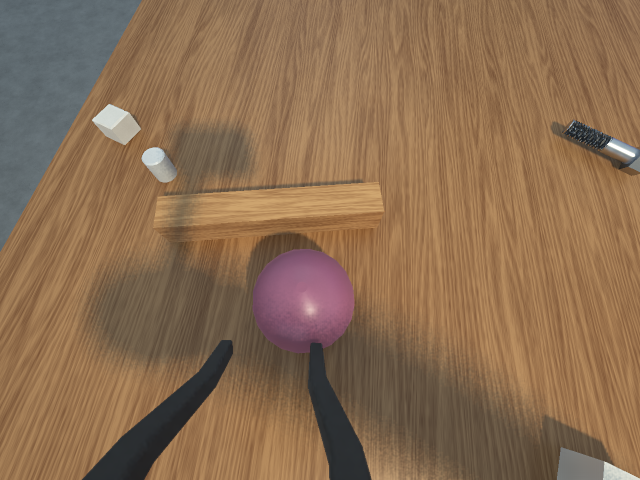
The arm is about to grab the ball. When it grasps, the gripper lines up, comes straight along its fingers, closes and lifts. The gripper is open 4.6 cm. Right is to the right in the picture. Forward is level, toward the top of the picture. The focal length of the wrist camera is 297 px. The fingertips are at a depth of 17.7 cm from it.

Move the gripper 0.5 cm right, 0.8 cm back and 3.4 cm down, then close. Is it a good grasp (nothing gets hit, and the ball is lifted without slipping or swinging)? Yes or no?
No

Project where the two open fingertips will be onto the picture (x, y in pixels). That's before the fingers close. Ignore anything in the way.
(251, 362) and (318, 364)
